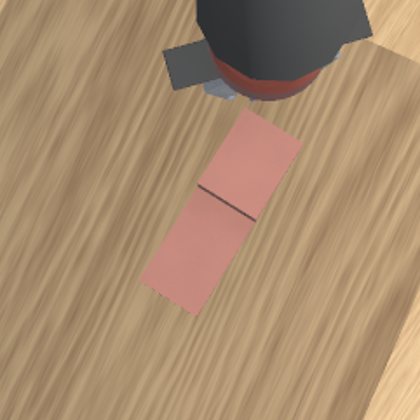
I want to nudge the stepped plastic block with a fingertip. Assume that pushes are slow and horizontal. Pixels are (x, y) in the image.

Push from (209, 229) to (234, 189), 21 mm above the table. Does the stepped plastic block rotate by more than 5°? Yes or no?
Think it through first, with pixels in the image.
In the image, it goes mostly up.
The center of mass is at (229, 198).
The push's line passes through the center of mass.
Pushing up, through the center of mass, slides it with almost no turn.
Answer: No
